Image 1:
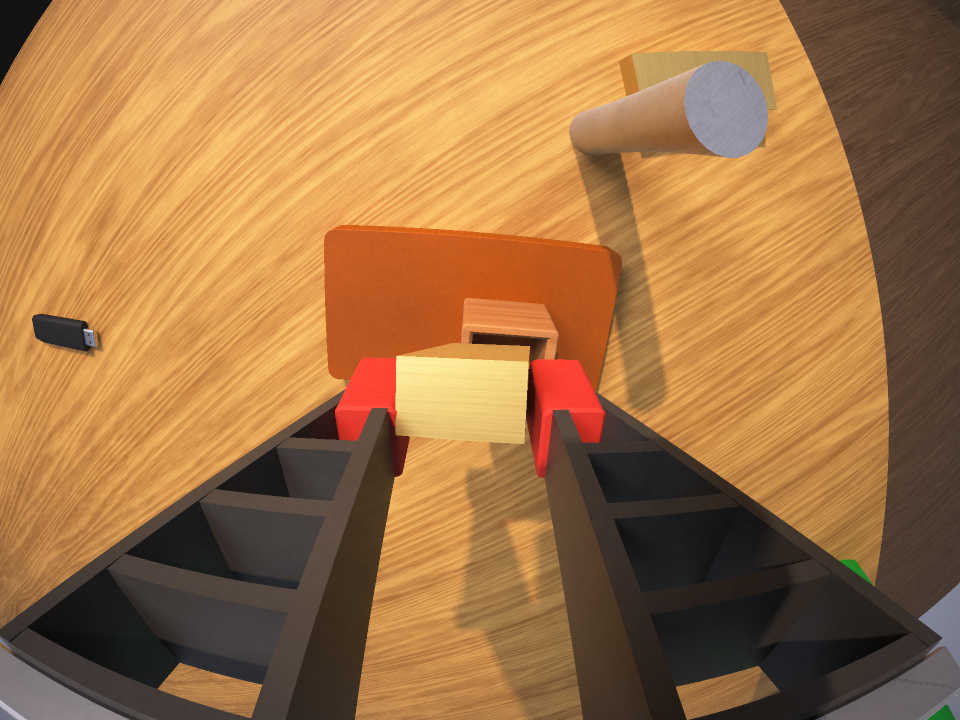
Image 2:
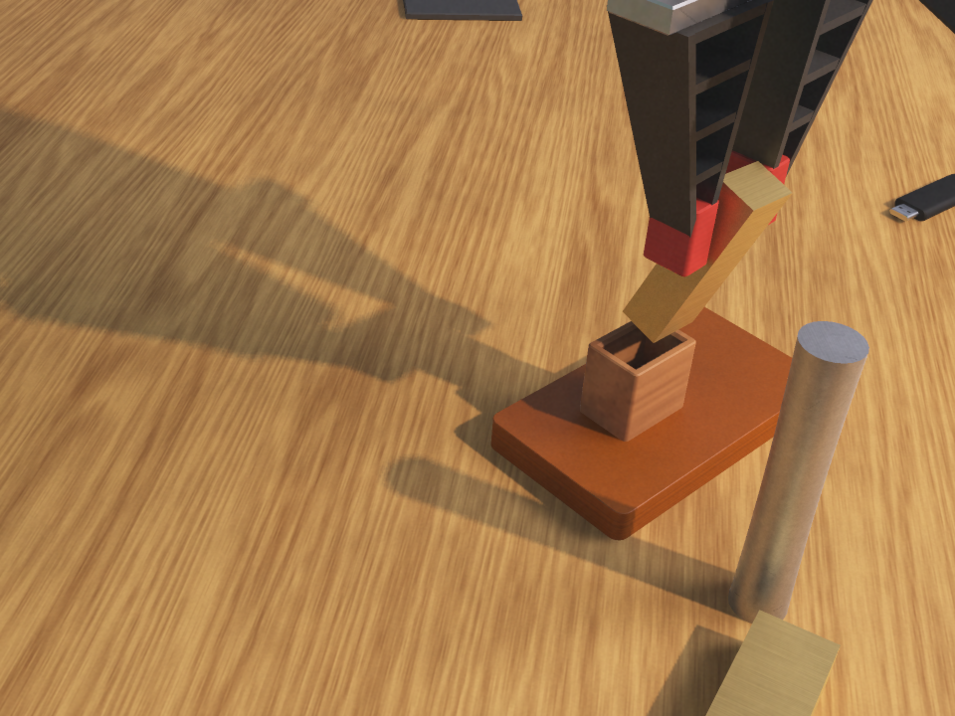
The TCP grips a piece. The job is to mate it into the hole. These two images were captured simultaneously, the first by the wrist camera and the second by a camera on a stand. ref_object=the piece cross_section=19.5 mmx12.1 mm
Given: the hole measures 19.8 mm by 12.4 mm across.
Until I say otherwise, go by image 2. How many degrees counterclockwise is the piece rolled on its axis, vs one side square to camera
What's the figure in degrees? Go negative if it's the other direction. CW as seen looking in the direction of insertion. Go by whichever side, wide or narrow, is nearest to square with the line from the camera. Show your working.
Across its tip, its midline runs from [642, 301] to [673, 332]
Square to the camera, that would run from [639, 303] to [676, 330]
So it's rolled about 16° clockwise
Answer: -16
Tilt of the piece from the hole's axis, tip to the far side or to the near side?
far side
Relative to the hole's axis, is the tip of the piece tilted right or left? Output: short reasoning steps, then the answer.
Tip at [657, 316]
30 mm back along its center line: [715, 239]
If it were straight, that would be at [675, 221]
The difference has a component of 43.0 px right
At about 3.95 px/mm, that's 43.0 / 3.95 = 10.9 mm
Its back end leans asin(10.9 / 30) = 21° that way, so its tip points left
Answer: left
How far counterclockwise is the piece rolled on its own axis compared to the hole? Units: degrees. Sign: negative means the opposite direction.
4
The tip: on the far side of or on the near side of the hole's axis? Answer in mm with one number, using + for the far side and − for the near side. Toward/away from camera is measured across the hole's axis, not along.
4.1
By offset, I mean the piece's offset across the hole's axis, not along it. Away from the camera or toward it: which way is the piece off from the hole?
away
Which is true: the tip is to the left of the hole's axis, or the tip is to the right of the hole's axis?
right
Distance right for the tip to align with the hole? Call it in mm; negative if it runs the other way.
-2.8
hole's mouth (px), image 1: [508, 359]
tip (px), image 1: [490, 368]
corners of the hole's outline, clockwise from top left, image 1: [472, 334], [547, 340], [541, 382], [469, 377]
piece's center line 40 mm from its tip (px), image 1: [468, 391]
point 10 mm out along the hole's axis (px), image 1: [510, 376]
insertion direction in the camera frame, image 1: [-0.01, -0.42, 0.91]
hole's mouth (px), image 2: [642, 342]
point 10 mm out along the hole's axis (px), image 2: [648, 312]
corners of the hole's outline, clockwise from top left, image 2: [601, 344], [649, 318], [683, 339], [635, 366]
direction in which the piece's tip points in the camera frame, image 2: [-0.40, 0.64, 0.66]
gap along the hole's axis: 6.3 mm
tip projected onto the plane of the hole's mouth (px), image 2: [654, 335]
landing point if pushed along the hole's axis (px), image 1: [489, 358]
